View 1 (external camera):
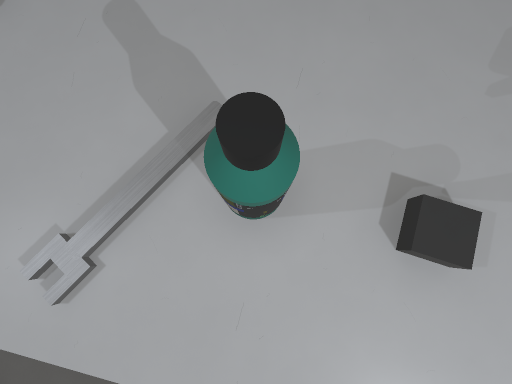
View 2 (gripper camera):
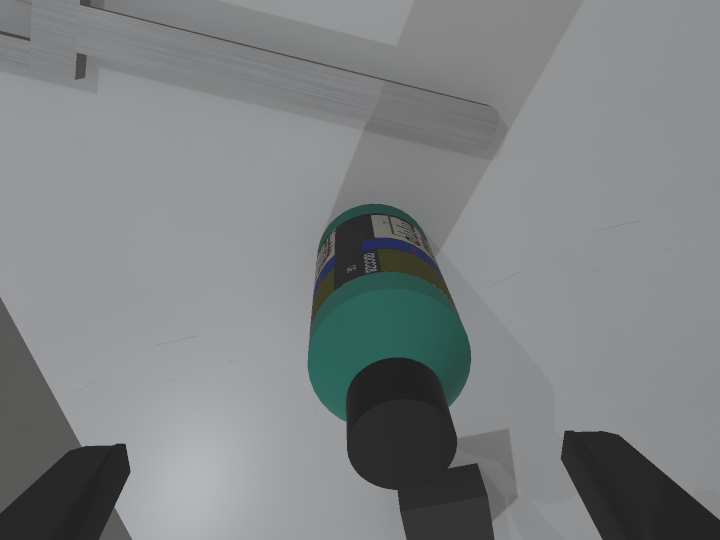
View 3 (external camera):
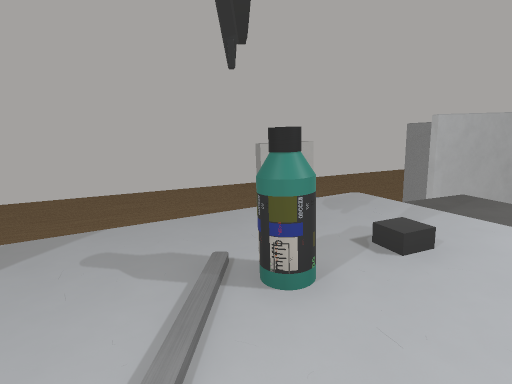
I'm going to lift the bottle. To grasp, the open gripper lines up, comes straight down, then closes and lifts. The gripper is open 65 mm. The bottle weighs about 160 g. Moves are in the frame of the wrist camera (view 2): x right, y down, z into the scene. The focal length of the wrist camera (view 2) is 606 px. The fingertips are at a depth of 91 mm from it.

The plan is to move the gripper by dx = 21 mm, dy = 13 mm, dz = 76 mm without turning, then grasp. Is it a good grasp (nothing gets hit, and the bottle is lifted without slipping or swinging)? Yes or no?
Yes
